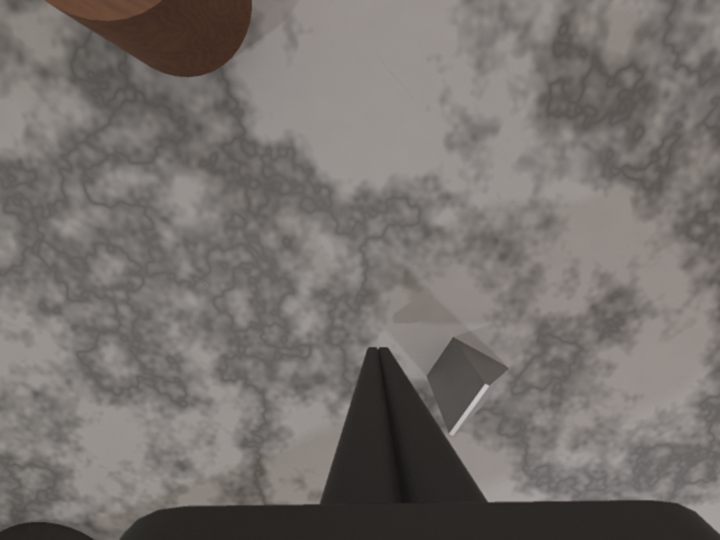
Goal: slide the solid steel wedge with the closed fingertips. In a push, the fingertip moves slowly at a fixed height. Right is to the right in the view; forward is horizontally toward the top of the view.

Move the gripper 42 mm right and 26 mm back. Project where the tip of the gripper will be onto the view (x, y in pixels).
[463, 400]

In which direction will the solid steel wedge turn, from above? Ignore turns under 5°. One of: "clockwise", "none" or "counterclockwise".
counterclockwise
